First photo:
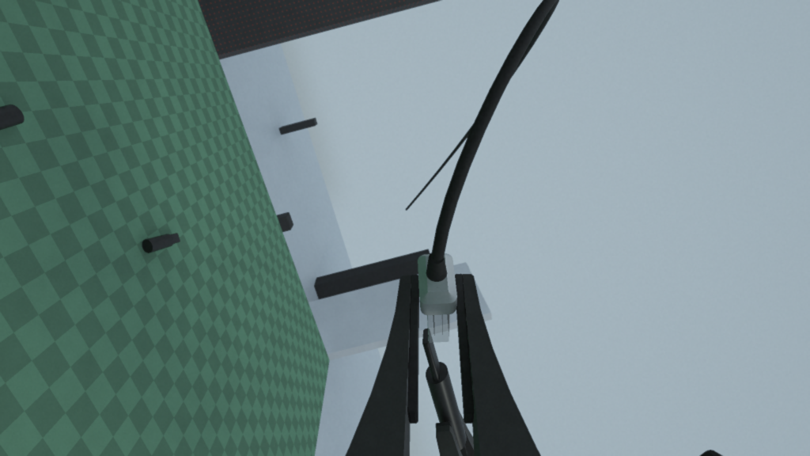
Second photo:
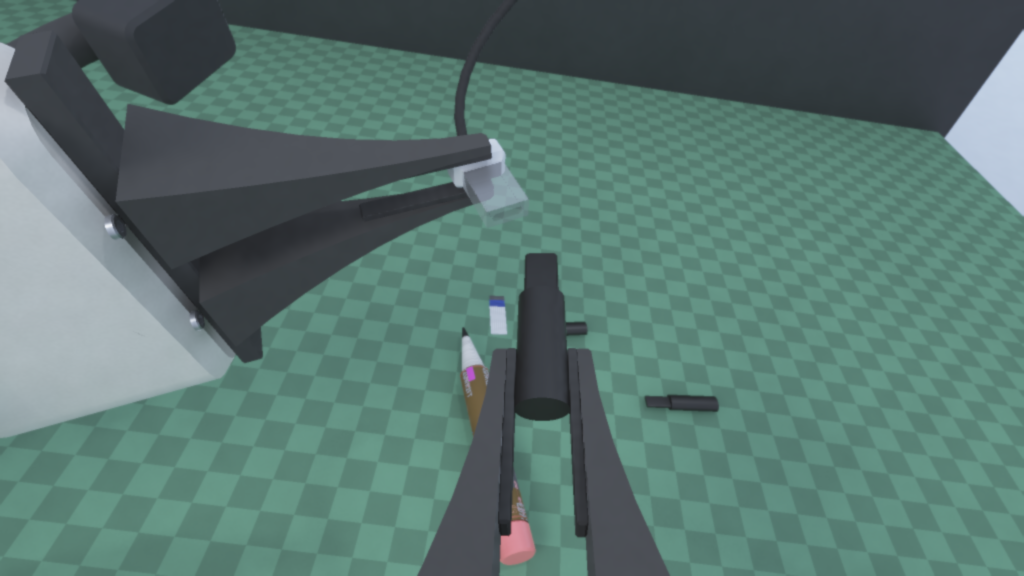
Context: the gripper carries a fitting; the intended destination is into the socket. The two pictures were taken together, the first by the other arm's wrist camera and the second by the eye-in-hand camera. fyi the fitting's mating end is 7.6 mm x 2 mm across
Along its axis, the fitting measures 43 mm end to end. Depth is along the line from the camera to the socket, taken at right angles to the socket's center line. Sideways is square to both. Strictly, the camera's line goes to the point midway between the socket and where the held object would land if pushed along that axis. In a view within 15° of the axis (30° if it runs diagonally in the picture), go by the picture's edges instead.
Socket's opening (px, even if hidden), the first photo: (437, 323)
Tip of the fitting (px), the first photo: (425, 335)
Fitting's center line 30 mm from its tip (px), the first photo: (447, 410)
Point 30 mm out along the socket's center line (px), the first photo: (438, 368)
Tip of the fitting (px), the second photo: (541, 256)
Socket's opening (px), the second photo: (507, 213)
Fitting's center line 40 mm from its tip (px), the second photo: (542, 397)
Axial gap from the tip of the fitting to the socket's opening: 13 mm
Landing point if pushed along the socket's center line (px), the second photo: (518, 220)
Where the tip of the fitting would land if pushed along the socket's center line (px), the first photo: (424, 314)
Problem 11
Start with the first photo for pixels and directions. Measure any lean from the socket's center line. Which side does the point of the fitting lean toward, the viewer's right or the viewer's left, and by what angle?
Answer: The viewer's left, 11°
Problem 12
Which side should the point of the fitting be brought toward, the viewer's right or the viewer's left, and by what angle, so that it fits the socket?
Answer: The viewer's right, 11°
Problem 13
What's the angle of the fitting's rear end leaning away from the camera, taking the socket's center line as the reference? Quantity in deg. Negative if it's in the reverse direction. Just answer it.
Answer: -27
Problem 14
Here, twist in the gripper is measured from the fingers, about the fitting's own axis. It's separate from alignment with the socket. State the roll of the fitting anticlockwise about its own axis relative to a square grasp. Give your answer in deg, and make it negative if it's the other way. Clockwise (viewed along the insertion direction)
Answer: 0
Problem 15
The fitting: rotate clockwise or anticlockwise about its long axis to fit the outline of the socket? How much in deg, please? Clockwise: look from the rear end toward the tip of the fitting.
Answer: Clockwise, 2°
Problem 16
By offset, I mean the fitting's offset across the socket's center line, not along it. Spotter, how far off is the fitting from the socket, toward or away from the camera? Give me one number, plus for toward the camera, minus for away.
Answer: -3 mm
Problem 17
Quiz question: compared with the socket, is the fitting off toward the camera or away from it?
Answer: Away from it
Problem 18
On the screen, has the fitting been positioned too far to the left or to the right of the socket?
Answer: It has been positioned too far to the left.
